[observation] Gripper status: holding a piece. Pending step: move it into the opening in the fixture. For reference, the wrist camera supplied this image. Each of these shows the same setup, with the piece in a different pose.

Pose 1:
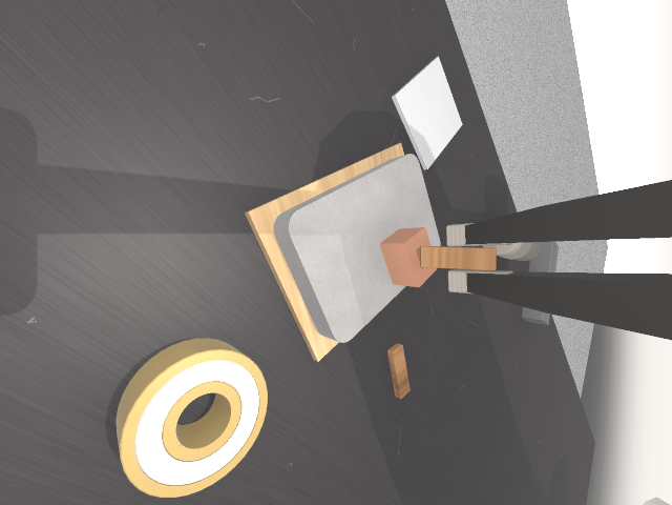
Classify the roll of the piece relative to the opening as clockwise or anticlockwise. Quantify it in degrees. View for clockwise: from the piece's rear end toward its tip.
clockwise, 25°
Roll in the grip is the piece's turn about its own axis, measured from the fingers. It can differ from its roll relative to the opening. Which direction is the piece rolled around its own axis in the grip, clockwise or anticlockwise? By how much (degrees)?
anticlockwise, 1°
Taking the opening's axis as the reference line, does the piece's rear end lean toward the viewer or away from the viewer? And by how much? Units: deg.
away, 26°
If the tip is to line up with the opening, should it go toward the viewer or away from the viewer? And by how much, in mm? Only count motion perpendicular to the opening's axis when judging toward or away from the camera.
away, 2.9 mm
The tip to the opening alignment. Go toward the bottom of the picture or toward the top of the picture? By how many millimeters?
down, 0.3 mm
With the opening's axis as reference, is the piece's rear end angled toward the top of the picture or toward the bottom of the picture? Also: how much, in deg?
down, 1°
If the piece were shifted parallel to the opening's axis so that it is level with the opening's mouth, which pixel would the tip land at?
(417, 256)
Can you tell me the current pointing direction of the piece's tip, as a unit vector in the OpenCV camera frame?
[-0.91, -0.03, 0.42]

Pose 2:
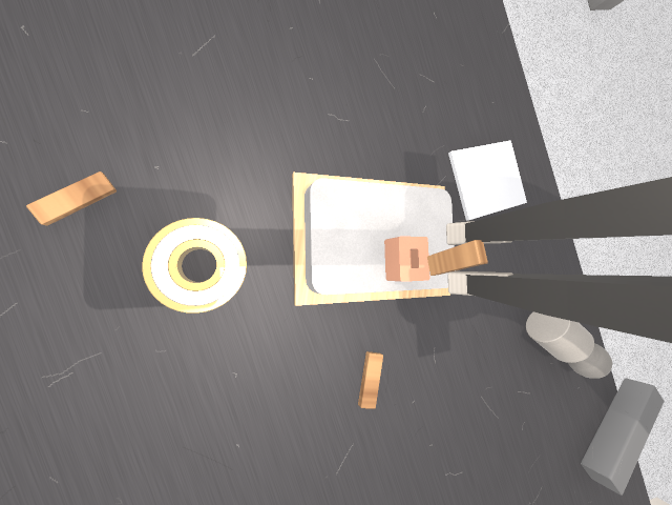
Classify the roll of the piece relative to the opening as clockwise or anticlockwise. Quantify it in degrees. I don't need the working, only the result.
anticlockwise, 2°
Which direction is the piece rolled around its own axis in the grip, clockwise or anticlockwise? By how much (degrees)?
0°
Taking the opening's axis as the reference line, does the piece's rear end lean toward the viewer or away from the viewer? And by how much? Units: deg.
0°
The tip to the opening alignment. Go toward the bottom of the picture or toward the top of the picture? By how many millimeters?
up, 3.7 mm
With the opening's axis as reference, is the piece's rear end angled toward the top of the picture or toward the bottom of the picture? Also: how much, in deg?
up, 9°
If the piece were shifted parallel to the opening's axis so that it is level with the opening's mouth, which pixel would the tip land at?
(414, 266)
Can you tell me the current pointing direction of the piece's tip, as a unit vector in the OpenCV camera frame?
[-0.33, 0.23, 0.91]

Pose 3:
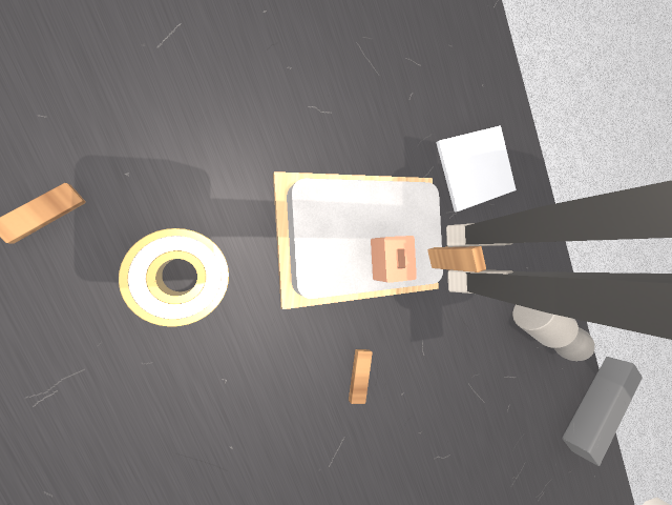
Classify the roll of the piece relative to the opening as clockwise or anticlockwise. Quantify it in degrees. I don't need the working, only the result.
anticlockwise, 11°
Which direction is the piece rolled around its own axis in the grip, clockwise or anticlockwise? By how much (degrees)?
anticlockwise, 13°
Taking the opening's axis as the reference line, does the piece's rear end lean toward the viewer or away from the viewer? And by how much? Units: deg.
toward, 6°
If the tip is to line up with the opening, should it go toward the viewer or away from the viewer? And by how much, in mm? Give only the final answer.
toward, 7.8 mm
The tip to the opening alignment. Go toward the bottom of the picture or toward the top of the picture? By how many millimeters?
down, 0.8 mm
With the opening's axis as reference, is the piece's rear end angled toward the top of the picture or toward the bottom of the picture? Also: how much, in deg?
down, 1°
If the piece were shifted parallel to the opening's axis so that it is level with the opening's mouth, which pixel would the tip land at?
(414, 257)
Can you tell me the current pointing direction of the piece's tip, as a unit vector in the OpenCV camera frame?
[-0.27, 0.01, 0.96]
